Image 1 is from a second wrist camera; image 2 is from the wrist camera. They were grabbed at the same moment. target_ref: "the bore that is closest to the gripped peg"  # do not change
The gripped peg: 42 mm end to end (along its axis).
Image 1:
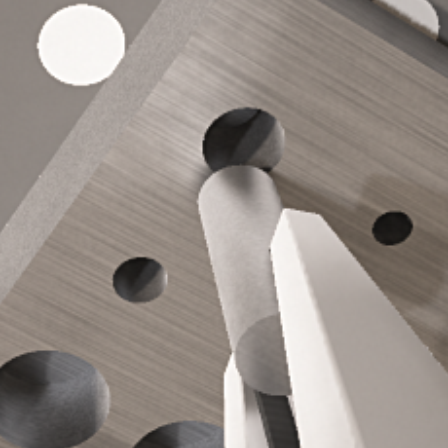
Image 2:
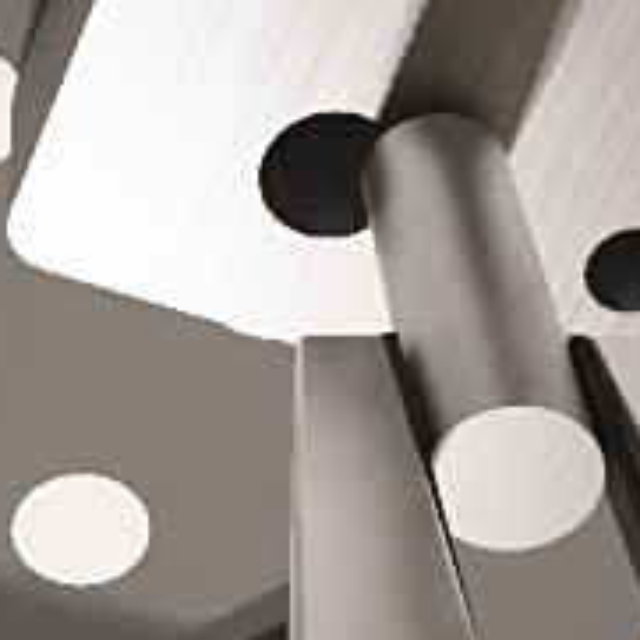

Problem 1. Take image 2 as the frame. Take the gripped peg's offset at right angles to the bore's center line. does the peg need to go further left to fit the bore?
yes
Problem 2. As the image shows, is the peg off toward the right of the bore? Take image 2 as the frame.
Yes
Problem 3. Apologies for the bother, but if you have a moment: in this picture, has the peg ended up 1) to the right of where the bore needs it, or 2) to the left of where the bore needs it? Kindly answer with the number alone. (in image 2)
1
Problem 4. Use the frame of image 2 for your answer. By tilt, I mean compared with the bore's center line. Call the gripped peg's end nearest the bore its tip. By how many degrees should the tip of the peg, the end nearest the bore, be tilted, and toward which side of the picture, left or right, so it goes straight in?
2° to the left
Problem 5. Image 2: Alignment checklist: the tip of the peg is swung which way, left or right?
right
